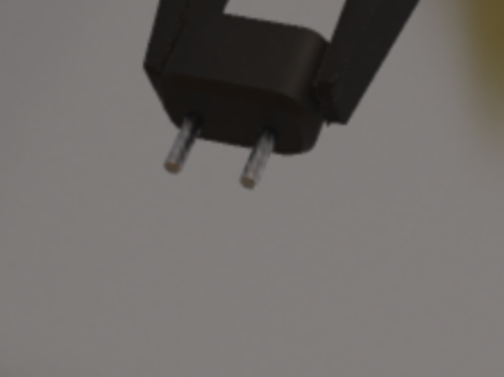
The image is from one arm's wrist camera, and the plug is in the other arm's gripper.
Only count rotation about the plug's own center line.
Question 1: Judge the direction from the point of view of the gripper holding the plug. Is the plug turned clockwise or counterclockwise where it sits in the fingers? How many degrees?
counterclockwise, 6°

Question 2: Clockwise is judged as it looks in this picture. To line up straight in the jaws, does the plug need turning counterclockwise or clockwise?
counterclockwise

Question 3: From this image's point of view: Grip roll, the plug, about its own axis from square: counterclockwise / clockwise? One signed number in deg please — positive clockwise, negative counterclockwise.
6

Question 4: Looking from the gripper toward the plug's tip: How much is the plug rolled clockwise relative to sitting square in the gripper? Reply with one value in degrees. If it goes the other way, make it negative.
-6
